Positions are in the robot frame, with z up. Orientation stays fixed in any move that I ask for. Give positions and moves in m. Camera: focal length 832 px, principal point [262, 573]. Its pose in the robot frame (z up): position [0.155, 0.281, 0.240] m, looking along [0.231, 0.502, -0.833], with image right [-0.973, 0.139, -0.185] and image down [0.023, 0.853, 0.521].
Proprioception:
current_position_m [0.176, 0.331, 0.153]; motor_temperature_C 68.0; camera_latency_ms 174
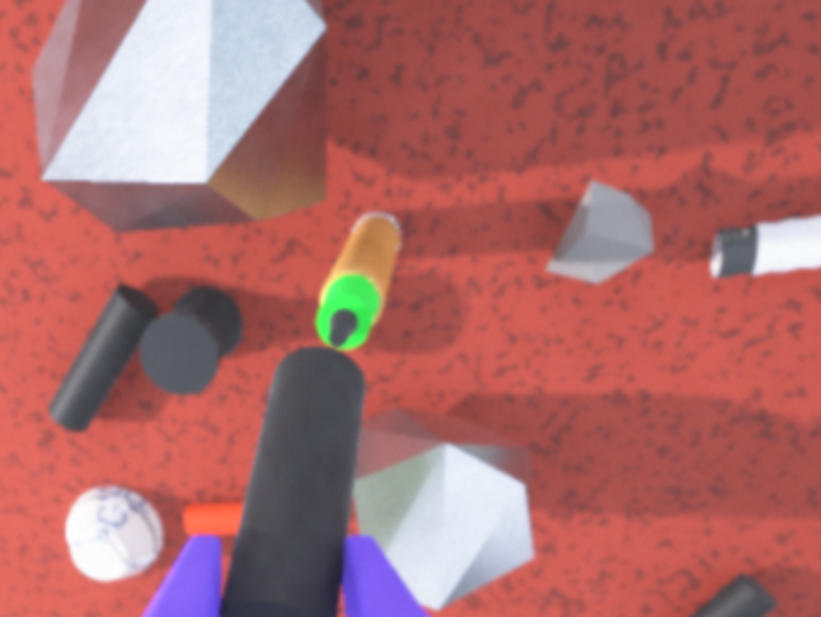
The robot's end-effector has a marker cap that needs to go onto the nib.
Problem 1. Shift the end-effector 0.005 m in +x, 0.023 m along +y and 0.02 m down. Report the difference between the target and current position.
[0.005, 0.023, -0.020]

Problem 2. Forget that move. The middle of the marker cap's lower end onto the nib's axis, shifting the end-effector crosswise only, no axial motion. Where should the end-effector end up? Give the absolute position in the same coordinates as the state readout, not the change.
[0.176, 0.331, 0.153]
